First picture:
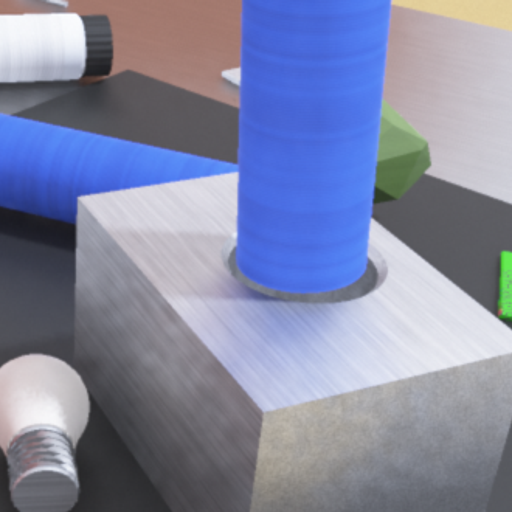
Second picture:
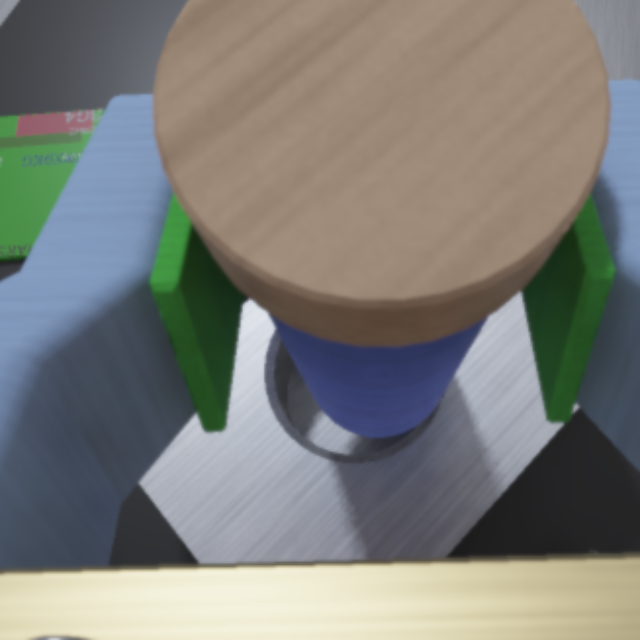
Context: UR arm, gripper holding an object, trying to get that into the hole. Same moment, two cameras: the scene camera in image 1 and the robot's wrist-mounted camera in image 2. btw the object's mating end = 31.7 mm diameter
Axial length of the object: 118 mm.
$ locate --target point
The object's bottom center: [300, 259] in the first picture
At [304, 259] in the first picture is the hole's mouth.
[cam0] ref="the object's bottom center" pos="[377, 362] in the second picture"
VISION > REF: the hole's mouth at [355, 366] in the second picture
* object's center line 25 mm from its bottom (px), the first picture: [306, 165]
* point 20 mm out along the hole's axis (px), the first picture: [314, 186]
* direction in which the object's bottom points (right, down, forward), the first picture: [0.03, 0.82, 0.57]
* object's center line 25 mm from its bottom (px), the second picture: [377, 339]
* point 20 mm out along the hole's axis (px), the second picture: [351, 341]
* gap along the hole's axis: 3 mm
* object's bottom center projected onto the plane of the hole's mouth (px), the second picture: [377, 365]
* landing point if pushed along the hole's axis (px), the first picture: [299, 268]
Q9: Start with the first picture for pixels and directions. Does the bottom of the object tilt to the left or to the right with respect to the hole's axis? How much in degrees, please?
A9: 4° right
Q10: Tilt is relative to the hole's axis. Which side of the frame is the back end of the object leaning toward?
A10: Left
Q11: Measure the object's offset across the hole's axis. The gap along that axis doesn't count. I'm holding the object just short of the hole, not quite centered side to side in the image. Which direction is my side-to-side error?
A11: Leftward.
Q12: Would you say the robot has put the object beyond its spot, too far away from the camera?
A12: No
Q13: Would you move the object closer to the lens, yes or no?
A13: No
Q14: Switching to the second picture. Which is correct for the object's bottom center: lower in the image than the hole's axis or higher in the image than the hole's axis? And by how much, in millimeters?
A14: 0 mm
